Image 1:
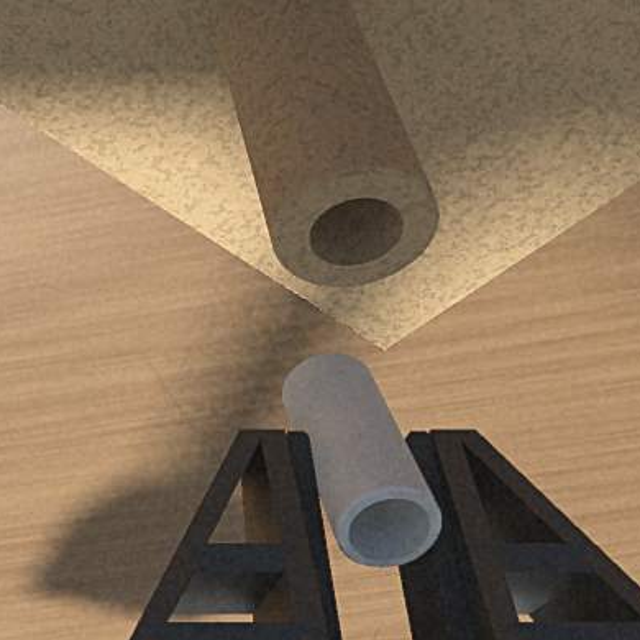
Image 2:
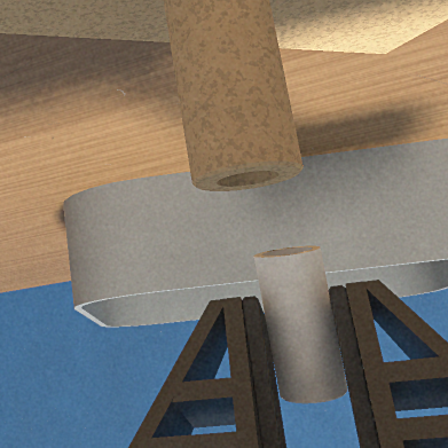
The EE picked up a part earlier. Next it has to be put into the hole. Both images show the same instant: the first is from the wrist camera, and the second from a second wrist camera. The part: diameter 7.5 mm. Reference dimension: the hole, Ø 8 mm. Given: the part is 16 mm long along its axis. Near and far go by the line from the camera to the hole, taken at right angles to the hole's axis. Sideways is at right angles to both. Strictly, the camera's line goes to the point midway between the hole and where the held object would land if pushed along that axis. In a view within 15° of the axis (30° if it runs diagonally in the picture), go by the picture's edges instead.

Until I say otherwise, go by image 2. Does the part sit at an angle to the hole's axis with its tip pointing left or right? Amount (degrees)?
0 degrees
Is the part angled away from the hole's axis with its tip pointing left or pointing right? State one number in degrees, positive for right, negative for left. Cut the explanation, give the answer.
0
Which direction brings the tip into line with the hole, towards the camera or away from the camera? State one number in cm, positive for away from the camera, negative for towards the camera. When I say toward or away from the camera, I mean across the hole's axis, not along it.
0.79
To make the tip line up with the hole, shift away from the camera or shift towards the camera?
away
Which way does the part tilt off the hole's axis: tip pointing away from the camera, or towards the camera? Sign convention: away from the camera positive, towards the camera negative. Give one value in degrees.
-14
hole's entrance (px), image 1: (356,232)
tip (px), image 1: (327,390)
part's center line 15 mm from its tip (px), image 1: (383,517)
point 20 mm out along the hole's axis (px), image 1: (422,420)
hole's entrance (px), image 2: (247,178)
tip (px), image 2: (286,251)
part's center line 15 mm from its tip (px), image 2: (311,382)
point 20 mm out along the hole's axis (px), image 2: (276,338)
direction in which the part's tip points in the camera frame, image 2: [-0.16, -0.98, 0.10]
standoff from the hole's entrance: 1.08 cm
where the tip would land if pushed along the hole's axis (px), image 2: (269,161)
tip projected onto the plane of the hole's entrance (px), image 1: (300,295)
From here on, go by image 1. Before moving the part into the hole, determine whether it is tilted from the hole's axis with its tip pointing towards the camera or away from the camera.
away
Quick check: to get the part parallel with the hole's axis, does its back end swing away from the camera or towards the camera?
away
